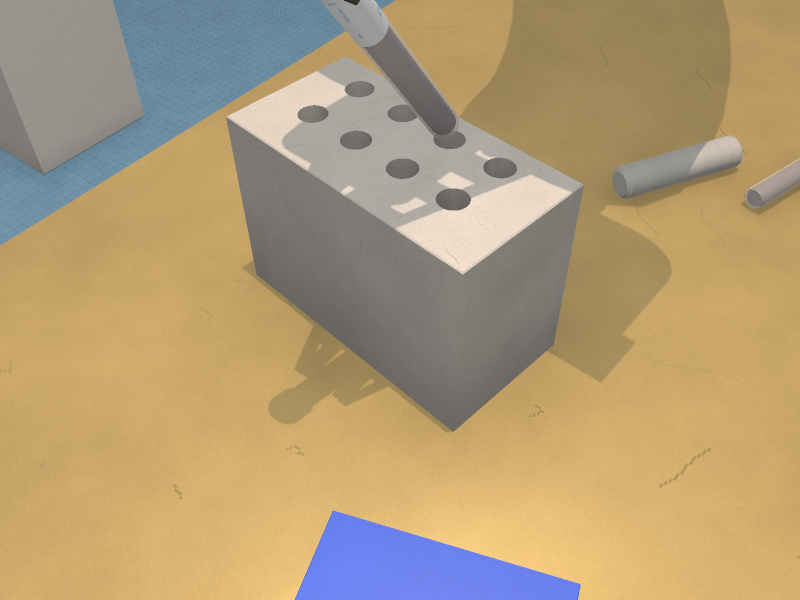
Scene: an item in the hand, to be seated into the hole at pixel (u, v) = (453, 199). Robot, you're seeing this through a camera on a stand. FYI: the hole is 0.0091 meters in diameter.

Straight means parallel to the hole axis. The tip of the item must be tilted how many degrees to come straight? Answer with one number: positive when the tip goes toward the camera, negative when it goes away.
+29°
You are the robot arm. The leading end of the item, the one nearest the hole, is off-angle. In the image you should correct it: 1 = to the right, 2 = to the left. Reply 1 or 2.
2
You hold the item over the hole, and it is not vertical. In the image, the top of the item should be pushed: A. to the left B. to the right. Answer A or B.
B
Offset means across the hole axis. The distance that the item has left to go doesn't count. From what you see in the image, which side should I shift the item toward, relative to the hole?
The right
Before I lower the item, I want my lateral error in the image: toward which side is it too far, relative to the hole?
The left.
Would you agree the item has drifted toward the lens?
No
